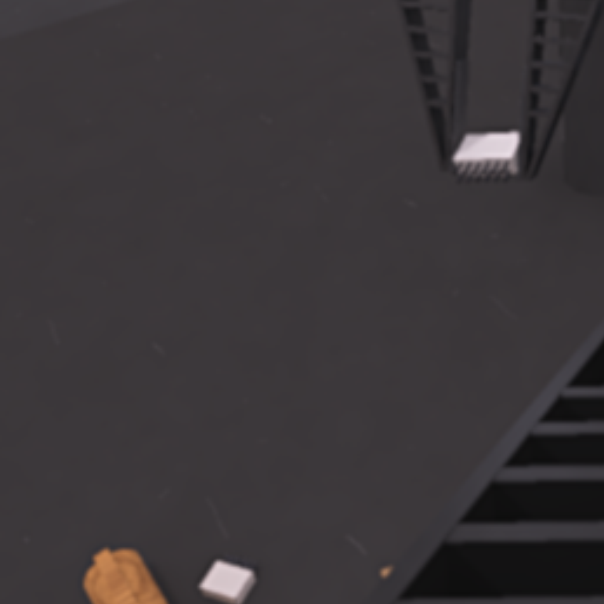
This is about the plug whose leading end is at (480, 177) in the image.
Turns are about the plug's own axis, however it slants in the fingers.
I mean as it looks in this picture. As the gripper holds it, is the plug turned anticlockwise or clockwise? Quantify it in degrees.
Anticlockwise, 10.2°
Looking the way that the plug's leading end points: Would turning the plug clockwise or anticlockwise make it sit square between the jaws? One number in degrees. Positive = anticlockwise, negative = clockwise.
10.2
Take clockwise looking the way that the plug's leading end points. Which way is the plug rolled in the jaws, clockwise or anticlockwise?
Clockwise
